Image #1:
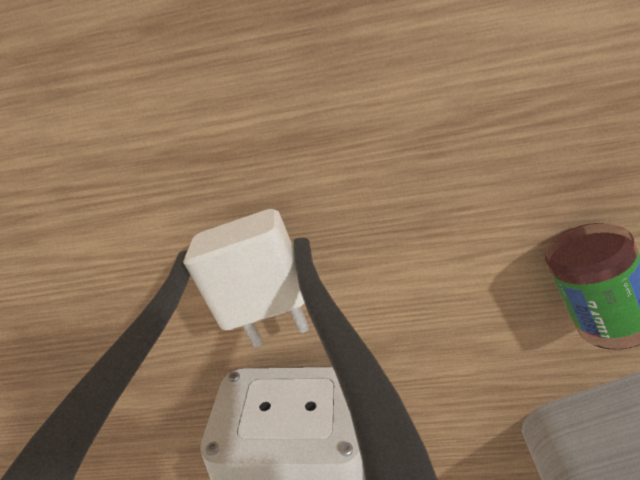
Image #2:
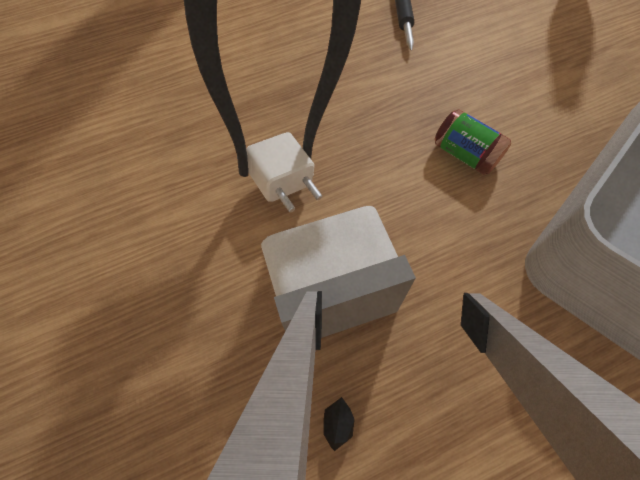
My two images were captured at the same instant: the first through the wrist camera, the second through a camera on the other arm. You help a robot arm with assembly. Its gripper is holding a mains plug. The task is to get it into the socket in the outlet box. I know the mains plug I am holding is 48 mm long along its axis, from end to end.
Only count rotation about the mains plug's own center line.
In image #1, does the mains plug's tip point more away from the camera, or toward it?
Away
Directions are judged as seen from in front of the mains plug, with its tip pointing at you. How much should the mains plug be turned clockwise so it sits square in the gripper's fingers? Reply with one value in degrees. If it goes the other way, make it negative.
0
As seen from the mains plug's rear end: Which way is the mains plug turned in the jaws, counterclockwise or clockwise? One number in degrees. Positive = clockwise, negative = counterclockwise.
0
